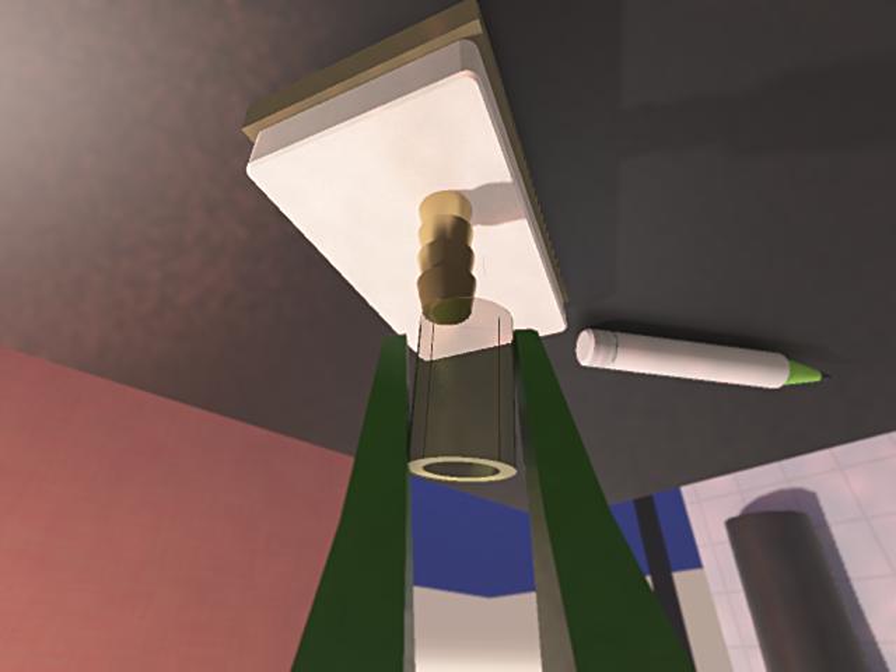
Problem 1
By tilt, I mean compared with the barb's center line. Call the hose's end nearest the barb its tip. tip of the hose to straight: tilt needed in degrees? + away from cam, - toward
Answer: +4.4°
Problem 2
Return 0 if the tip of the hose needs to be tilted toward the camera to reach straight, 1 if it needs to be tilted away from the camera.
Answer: 1
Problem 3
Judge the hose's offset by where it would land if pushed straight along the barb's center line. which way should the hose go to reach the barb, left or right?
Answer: left
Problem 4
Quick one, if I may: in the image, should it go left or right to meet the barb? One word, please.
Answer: left
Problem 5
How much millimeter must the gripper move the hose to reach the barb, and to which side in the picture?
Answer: 3.5 mm to the left
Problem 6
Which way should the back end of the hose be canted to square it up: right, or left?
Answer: It should be canted right.
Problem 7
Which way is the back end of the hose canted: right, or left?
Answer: It's canted left.
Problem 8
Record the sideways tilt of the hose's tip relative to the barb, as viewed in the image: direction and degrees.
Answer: Right, 3.9°
